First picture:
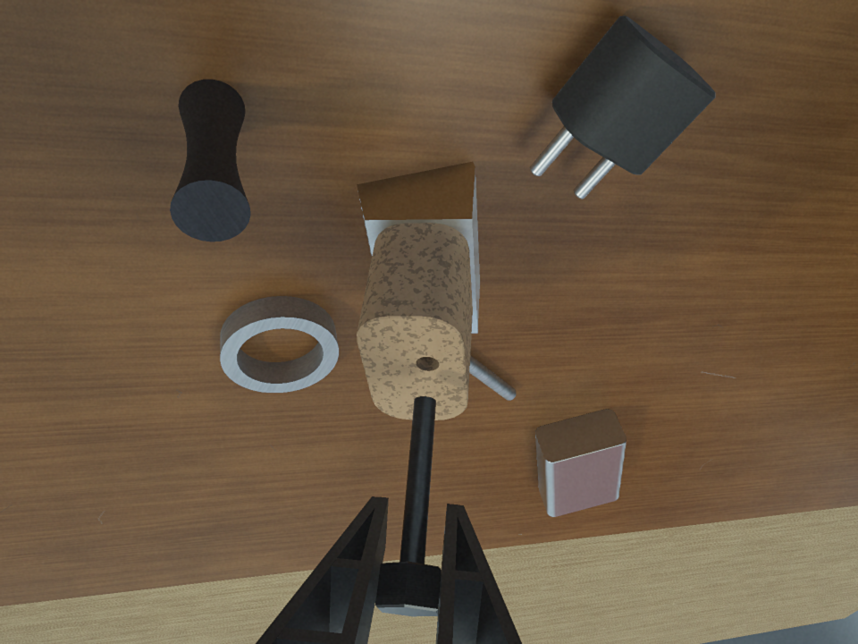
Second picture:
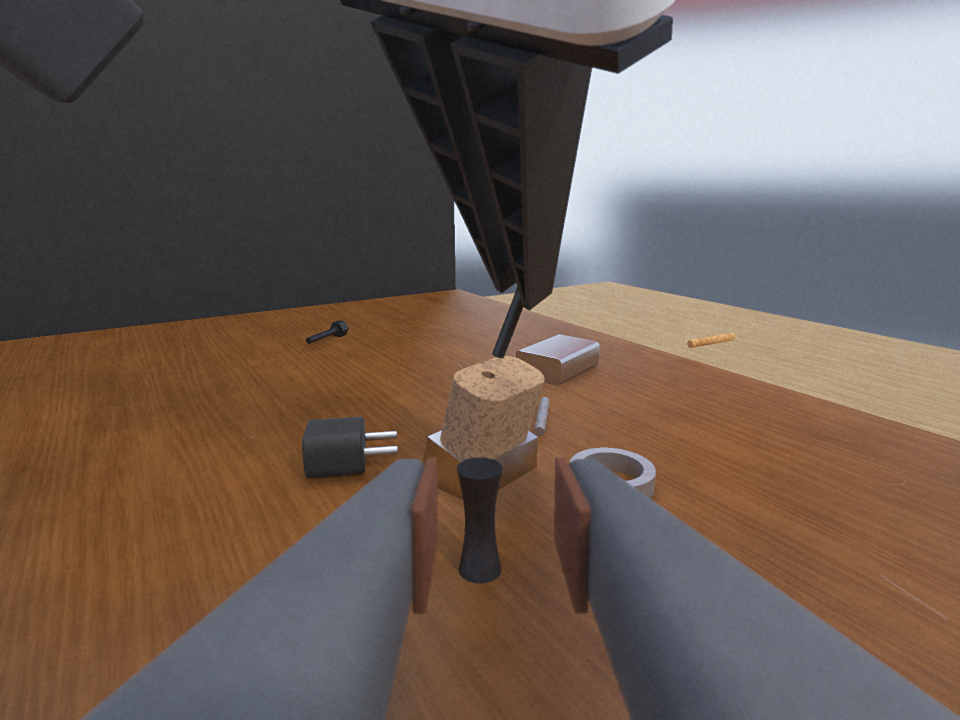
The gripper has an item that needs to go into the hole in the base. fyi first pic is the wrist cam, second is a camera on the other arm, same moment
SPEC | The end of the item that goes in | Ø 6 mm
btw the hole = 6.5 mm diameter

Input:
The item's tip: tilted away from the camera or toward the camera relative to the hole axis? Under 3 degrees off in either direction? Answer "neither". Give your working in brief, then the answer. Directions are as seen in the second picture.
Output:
If it were straight, the item would be seen about 63° from end-on
It's seen about 72° from end-on
Its back end leans 72 - 63 = 9° away from the camera, so its tip points toward the camera
Answer: toward
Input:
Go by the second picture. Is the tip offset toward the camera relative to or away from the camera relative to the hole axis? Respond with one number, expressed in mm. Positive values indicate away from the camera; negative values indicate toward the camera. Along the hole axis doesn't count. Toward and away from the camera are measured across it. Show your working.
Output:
The second picture: tip at (498, 355), hole at (488, 374)
The first picture: tip at (425, 400), hole at (427, 363)
Let g be the gap along the axis, d the offset away from the second picture's camera, and s the offset to the right in the second picture
s ≈ 2.3 mm
In the second picture it looks 9.9 mm out along the axis: 0.88 g + 0.48 d = 9.9
In the first picture it looks 0.4 mm across the axis (right is positive): 0.69 d - 0.73 s = 0.4
Solving: g = 9.6 mm, d = 3.0 mm
Answer: 3.0
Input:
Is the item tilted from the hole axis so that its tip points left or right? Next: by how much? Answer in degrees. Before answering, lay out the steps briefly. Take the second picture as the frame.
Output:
Tip at (498, 355)
20 mm back along its center line: (512, 317)
If it were straight, that would be at (507, 318)
The difference has a component of 4.6 px right
At about 2.17 px/mm, that's 4.6 / 2.17 = 2.1 mm
Its back end leans asin(2.1 / 20) = 6° that way, so its tip points left
Answer: 6 degrees left
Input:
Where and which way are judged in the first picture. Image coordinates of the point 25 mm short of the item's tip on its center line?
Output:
(417, 492)
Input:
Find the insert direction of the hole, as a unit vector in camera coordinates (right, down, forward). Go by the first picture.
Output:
[0.08, -0.76, 0.65]
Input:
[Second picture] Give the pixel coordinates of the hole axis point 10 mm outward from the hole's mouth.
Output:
(492, 356)
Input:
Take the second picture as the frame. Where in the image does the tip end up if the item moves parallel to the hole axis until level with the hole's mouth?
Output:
(493, 373)
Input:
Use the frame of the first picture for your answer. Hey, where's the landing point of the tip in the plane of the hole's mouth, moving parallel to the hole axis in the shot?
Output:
(428, 372)
